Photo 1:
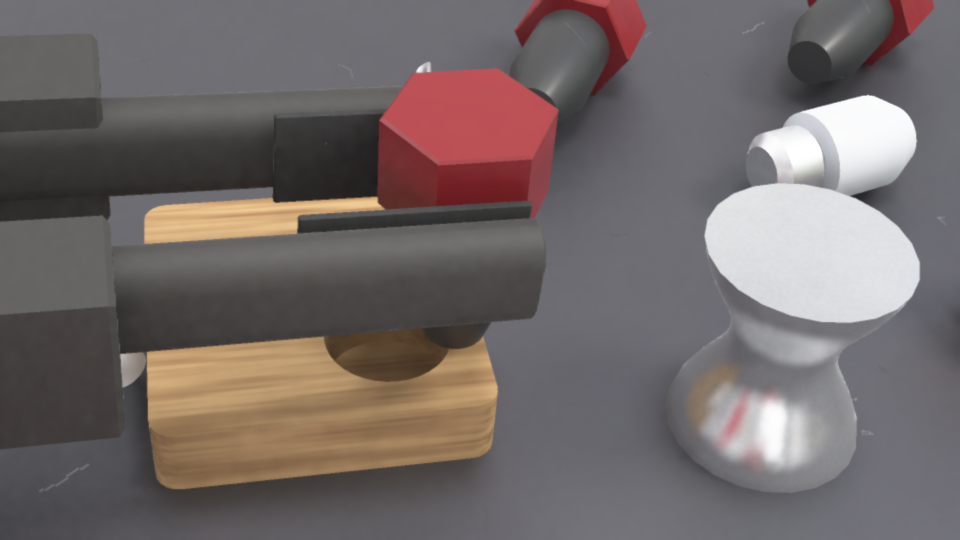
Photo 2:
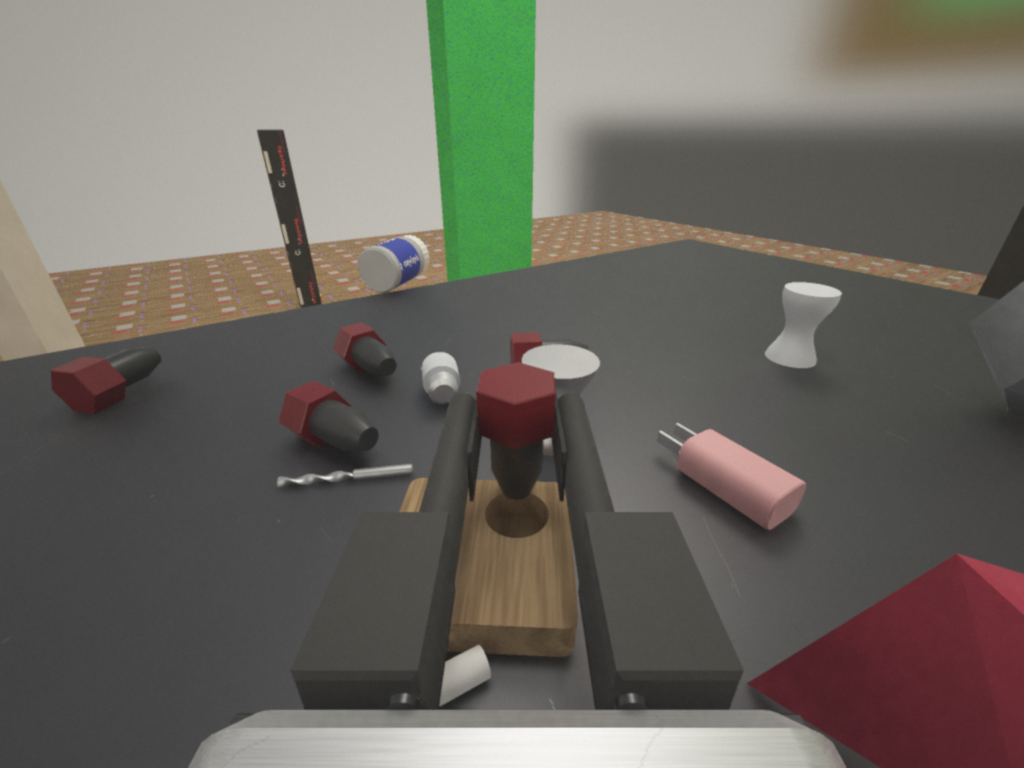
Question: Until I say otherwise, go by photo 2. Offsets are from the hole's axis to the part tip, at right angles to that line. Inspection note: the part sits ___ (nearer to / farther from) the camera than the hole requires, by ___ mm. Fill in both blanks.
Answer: Farther from, 13.3 mm
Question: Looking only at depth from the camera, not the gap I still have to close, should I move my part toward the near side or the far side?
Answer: Toward the near side.
